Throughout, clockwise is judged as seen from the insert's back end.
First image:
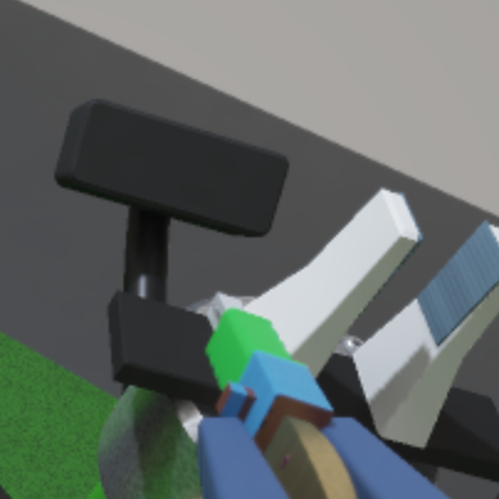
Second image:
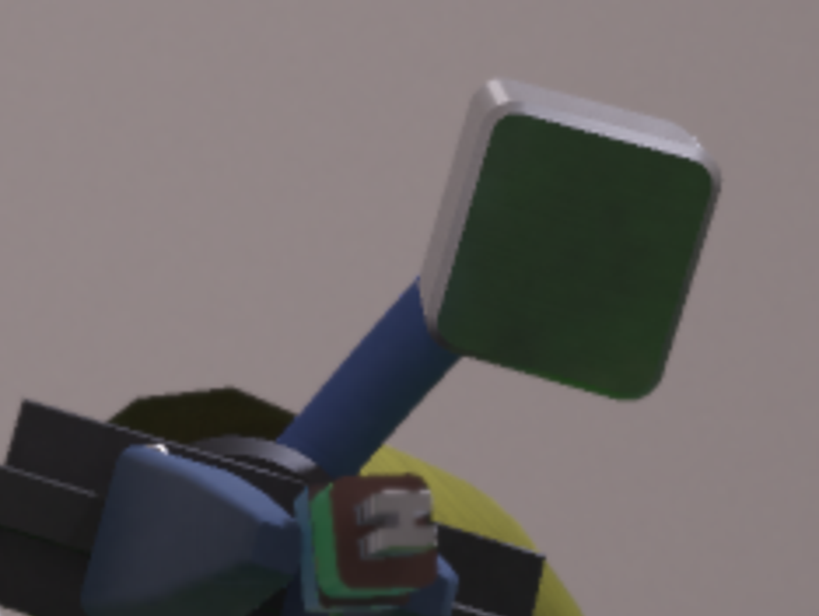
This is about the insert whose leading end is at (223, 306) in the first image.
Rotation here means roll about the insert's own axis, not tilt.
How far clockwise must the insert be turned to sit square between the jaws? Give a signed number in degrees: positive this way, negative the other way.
-19

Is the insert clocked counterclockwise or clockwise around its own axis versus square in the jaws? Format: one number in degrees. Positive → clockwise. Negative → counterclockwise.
19

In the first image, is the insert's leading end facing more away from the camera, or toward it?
away

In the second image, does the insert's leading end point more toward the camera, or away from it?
toward
